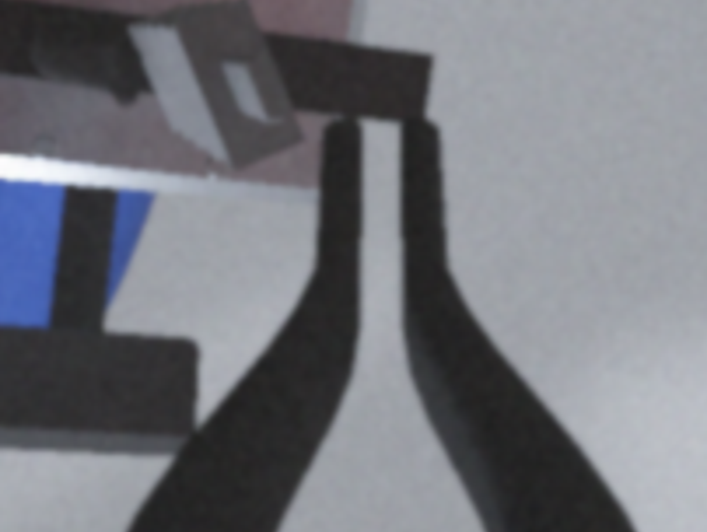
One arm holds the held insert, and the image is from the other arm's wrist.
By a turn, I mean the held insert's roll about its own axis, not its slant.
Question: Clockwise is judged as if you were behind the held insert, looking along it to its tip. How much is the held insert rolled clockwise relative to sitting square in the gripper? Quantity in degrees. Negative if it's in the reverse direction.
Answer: 30.2
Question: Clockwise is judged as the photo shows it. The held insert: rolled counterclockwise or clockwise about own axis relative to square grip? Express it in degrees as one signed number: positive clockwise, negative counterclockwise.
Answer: -30.2
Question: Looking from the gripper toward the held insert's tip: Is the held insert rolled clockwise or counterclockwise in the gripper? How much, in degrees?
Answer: 30.2° clockwise
